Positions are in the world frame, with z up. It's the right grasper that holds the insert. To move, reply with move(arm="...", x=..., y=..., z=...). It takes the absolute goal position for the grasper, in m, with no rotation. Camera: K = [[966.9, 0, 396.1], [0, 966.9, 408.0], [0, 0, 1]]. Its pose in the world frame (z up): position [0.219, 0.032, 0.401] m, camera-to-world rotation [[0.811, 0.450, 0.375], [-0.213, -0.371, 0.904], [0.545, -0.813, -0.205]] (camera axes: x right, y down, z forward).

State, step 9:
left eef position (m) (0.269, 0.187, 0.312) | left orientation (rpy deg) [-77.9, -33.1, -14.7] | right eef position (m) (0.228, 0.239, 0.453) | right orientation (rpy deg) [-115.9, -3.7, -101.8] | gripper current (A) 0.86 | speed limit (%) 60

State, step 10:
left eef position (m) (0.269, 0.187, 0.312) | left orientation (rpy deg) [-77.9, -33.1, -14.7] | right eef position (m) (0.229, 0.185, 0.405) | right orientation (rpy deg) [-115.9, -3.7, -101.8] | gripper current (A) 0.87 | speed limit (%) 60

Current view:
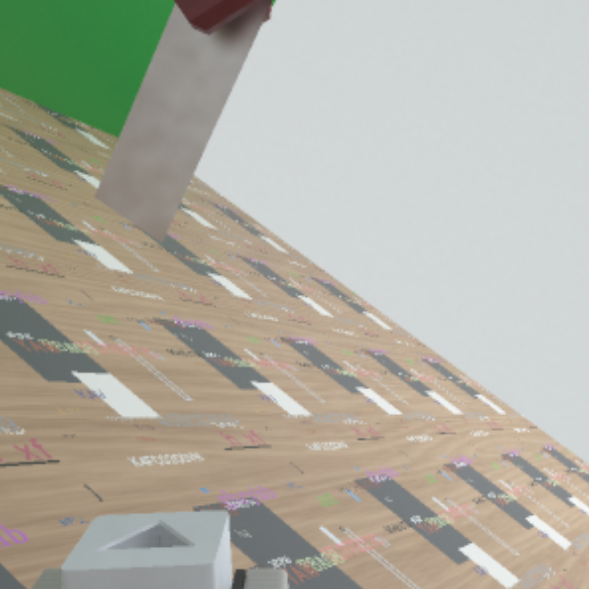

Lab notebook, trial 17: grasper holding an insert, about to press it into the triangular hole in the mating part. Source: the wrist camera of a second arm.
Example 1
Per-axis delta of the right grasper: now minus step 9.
(0.001, -0.054, -0.048)
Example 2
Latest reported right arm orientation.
[-115.9, -3.7, -101.8]
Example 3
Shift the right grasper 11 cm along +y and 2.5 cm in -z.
move(arm="right", x=0.229, y=0.295, z=0.380)
